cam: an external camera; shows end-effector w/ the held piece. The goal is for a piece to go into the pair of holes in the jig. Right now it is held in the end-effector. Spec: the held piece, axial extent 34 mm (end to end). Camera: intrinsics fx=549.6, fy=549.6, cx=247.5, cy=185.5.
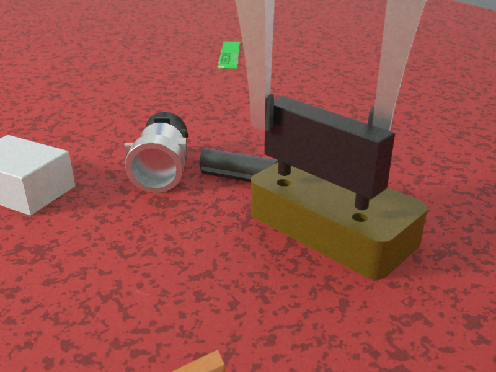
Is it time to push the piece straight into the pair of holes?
Yes. It's lined up and straight, so push it straight in.
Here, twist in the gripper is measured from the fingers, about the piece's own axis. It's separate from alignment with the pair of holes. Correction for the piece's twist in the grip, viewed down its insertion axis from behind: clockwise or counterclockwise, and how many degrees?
Counterclockwise 23°
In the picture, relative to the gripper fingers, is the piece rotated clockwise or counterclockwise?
It's rotated clockwise.
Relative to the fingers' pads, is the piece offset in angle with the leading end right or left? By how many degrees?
0°
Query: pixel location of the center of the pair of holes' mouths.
(320, 198)
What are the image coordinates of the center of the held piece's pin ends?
(320, 189)
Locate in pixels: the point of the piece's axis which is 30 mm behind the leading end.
(325, 126)
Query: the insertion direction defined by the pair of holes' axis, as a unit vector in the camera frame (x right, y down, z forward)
[0.00, 0.86, 0.51]
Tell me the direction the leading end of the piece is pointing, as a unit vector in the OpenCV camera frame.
[0.00, 0.86, 0.51]
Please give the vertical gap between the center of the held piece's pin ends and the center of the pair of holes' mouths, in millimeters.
5 mm
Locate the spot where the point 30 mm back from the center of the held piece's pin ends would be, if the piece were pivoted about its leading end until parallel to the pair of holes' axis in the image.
(325, 126)
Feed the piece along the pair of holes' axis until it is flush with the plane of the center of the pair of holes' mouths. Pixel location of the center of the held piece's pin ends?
(320, 199)
